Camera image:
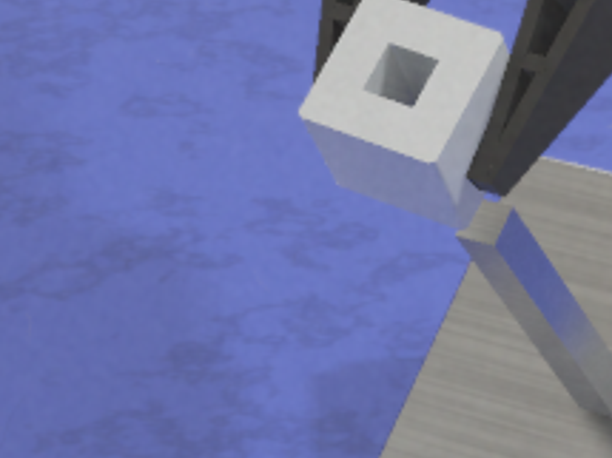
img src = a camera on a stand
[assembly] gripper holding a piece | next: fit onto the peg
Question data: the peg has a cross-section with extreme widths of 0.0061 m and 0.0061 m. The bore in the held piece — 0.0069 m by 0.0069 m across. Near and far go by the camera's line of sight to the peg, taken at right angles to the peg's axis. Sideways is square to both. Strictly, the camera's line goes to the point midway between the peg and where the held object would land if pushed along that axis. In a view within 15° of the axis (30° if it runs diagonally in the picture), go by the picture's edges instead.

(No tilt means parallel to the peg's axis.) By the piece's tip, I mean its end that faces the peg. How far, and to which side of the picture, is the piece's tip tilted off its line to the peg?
5.4° to the left
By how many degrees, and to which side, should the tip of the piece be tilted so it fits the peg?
5.4° to the right
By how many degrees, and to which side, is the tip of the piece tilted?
5.4° to the left
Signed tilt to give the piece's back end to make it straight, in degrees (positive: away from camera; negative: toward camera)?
+6.2°
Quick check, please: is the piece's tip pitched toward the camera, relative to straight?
No
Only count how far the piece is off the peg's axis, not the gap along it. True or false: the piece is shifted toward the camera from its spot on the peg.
True
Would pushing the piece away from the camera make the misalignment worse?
No
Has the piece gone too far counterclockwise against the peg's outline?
No
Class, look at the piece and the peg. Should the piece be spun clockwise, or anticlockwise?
anticlockwise
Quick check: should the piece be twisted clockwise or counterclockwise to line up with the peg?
counterclockwise
